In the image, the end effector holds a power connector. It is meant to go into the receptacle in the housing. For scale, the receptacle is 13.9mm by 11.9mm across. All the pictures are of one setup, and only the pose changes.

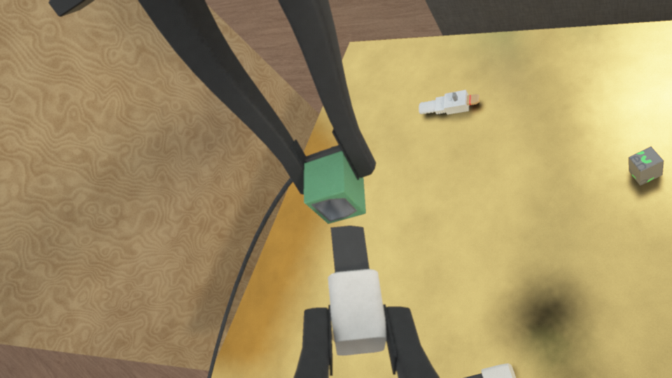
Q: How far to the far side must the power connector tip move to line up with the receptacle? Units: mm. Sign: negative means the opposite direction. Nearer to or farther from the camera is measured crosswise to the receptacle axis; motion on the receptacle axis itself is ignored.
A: 7.5
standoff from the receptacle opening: 15.2 mm

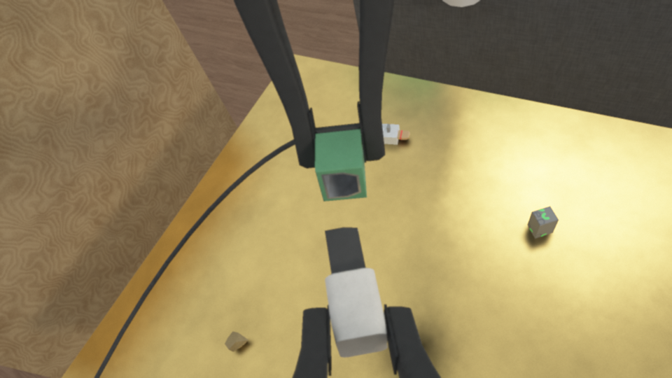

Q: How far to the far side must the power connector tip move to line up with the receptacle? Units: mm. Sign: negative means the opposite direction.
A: -4.4
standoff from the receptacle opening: 19.8 mm
